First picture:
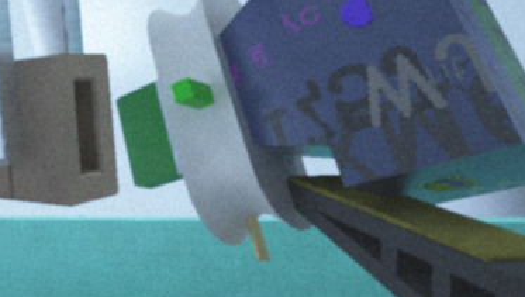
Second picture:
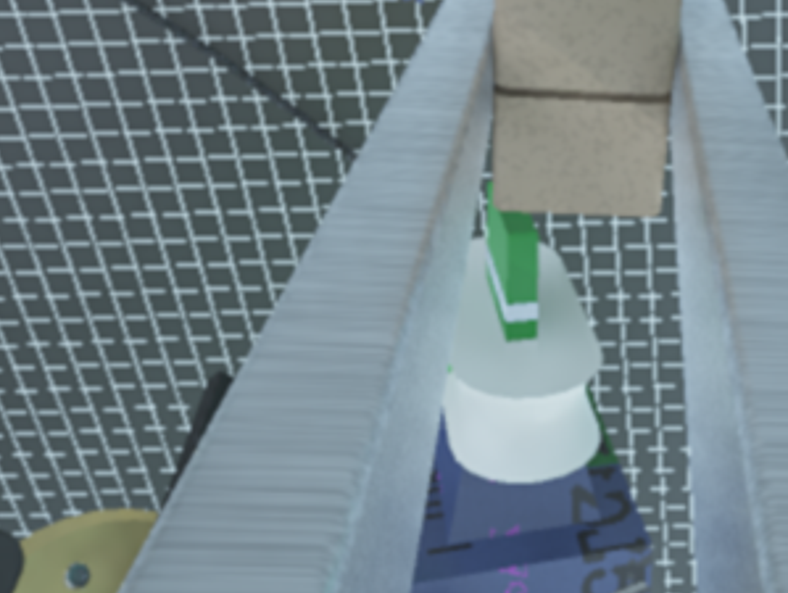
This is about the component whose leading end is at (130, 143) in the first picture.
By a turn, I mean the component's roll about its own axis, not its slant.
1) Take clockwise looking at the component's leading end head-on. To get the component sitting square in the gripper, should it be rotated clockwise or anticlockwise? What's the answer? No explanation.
Clockwise
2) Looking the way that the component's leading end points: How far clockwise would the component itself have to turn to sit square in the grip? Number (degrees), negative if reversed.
-16
